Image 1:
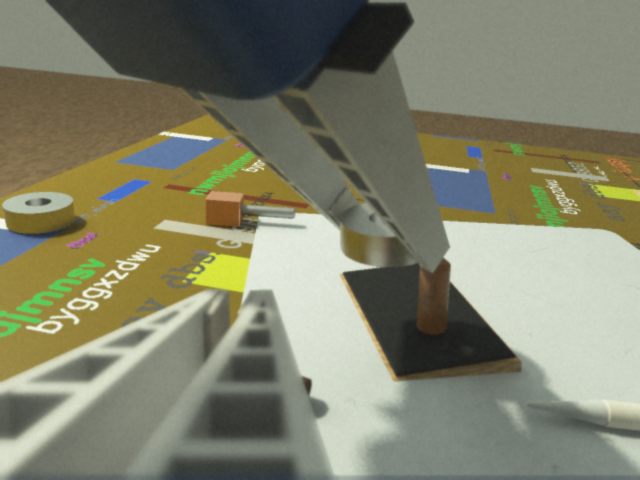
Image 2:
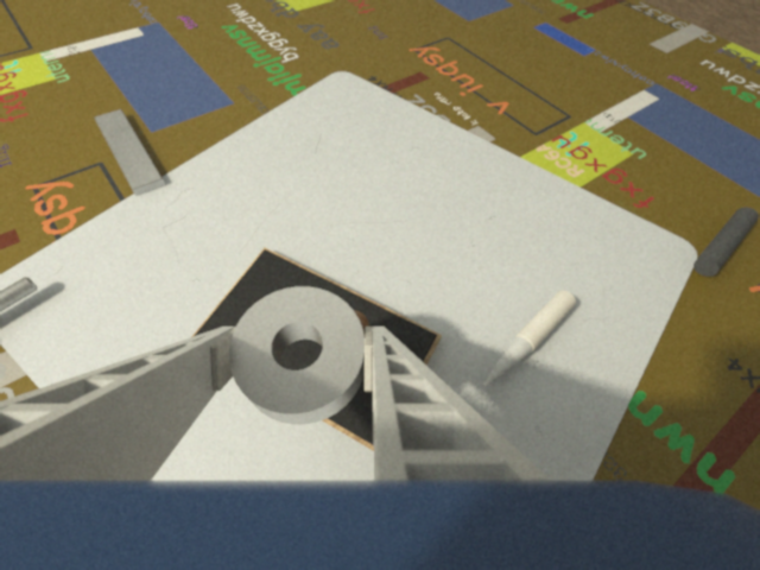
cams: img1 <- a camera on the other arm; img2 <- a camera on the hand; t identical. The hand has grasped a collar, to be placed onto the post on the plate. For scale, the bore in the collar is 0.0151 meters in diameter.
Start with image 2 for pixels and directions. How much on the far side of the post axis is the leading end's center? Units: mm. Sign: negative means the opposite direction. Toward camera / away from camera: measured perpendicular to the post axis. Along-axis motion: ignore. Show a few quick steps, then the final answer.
Image 2: leading end at (303, 361), post at (350, 324)
Image 1: leading end at (386, 246), post at (435, 260)
Let g be the gap along the axis, d the offset away from image 2's camera, and s the offset to the right in image 2
s ≈ -17.7 mm
In image 2 it looks -10.1 mm out along the axis: 0.42 g + 0.9 d + 0.12 s = -10.1
In image 1 it looks 4.3 mm out along the axis: 0.9 g + 0.41 d - 0.17 s = 4.3
Solving: g = 6.9 mm, d = -12.1 mm
Answer: -12.1
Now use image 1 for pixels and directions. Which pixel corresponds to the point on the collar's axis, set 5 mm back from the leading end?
(386, 235)
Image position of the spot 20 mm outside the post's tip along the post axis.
(438, 217)
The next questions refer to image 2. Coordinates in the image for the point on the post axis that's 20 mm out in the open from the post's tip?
(347, 297)
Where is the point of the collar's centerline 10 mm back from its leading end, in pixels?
(298, 349)
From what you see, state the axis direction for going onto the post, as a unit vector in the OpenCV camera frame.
[0.00, 0.49, 0.87]
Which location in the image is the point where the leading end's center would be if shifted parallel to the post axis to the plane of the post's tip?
(306, 368)
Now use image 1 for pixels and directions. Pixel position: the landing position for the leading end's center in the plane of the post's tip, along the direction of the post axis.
(386, 261)
